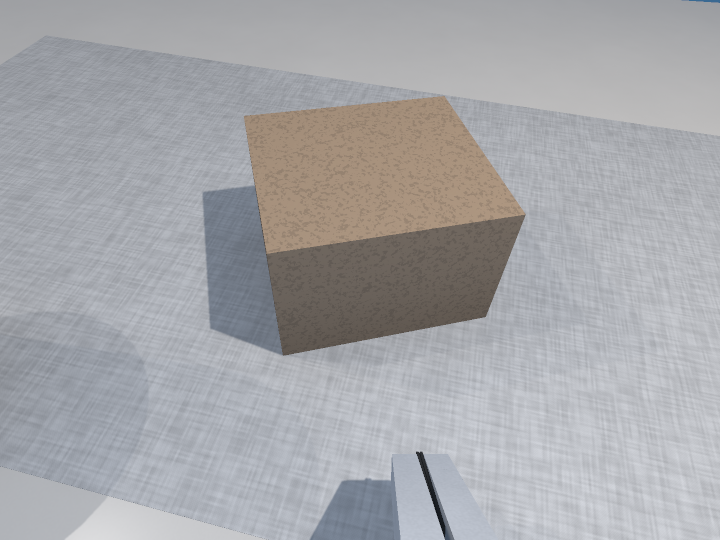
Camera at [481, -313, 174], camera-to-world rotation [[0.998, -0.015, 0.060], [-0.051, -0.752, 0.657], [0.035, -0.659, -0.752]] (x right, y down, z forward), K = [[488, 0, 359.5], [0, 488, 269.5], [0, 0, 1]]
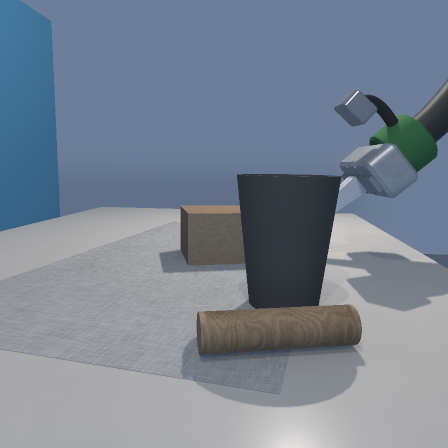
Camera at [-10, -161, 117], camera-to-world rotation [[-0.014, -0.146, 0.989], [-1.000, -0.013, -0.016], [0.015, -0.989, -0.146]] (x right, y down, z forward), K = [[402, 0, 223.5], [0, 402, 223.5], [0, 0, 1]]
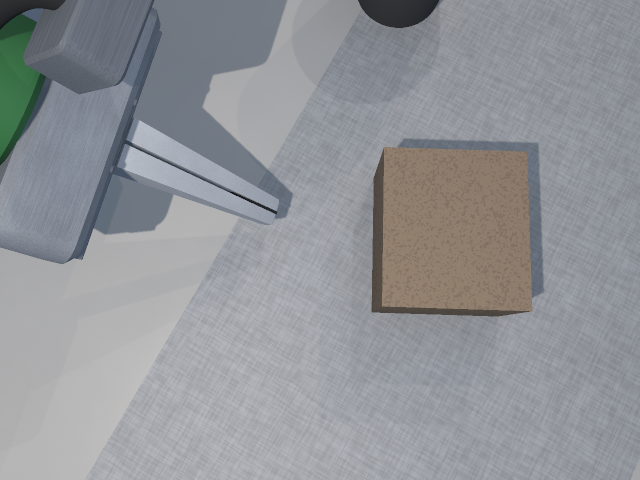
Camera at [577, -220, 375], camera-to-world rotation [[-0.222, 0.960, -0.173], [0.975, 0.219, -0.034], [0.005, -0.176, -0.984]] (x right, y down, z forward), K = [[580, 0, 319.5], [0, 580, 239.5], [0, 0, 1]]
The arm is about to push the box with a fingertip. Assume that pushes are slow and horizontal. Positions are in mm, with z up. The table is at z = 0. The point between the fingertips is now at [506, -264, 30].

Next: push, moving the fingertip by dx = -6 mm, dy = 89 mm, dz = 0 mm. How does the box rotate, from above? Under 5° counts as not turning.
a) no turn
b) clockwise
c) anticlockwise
a

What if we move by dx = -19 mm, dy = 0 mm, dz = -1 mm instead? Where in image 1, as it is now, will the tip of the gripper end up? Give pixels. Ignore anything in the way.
[352, 469]

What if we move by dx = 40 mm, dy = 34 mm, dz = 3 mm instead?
[522, 356]

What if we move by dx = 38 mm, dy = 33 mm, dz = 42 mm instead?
[558, 285]

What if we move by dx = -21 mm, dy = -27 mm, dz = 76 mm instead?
[359, 477]
